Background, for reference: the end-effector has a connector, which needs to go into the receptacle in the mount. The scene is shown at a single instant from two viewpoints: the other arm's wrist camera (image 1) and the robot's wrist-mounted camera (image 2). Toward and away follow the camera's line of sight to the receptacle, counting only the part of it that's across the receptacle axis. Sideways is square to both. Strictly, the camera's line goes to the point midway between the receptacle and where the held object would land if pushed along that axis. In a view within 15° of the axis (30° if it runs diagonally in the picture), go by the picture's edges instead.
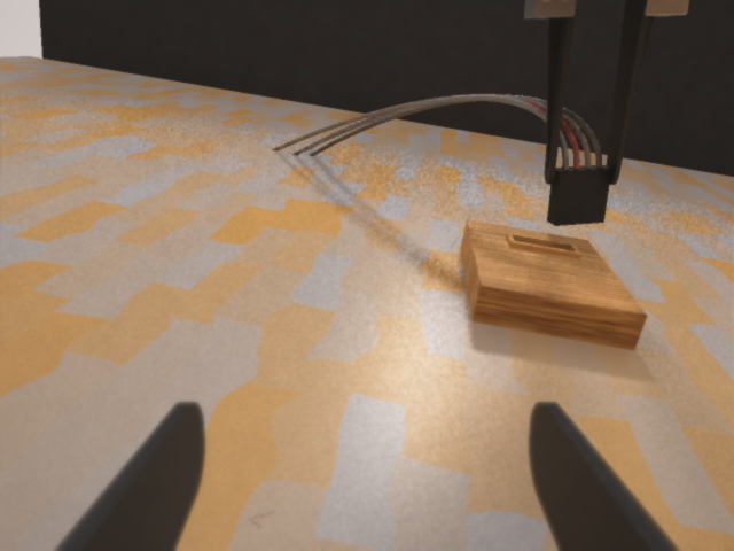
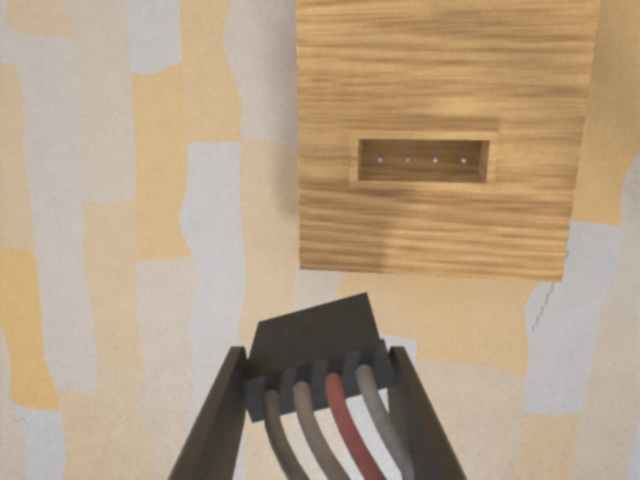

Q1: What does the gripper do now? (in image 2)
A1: Tilt the connector's tail end 9° left and 2° farther from the camera, pivoting on its leading end. Twist it 17° clockwise, as seen from its tail end. Shift the connector 15 mm right and 42 mm closer to the camera. Then guide it straight in.
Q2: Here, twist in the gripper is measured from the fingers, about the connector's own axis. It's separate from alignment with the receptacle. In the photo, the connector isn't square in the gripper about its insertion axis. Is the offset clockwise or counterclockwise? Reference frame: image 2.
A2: Counterclockwise
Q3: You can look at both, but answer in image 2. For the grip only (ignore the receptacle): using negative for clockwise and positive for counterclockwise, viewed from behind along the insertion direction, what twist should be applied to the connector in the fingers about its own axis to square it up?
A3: -17°
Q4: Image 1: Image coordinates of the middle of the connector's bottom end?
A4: (575, 222)
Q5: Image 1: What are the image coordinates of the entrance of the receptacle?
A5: (543, 243)
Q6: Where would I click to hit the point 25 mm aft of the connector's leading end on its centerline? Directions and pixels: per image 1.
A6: (581, 173)
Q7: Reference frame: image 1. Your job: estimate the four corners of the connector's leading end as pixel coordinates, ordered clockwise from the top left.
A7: (546, 221), (594, 218), (604, 222), (554, 226)
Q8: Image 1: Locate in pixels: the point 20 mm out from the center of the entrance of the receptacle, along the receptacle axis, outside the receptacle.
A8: (555, 200)
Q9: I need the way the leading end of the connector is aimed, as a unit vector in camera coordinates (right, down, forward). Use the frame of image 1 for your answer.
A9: [0.01, 0.93, 0.38]
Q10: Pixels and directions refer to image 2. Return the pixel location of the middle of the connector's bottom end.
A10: (317, 322)
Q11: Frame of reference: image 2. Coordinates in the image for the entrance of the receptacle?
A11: (421, 161)
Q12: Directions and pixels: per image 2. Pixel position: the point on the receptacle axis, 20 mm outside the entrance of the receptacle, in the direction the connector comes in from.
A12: (426, 172)
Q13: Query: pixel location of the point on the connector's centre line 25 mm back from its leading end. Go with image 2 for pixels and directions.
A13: (317, 376)
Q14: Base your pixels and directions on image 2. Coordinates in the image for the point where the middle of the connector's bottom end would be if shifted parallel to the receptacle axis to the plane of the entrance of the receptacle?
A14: (318, 318)
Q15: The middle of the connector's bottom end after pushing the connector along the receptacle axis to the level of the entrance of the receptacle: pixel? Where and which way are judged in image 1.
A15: (573, 226)
